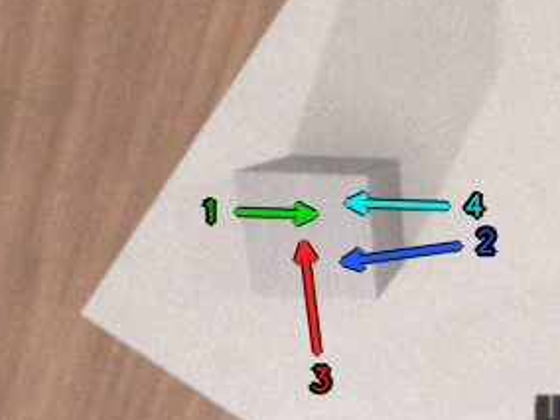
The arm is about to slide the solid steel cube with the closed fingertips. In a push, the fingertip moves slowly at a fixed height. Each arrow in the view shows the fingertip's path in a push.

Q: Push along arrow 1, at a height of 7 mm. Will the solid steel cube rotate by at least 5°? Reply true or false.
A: false
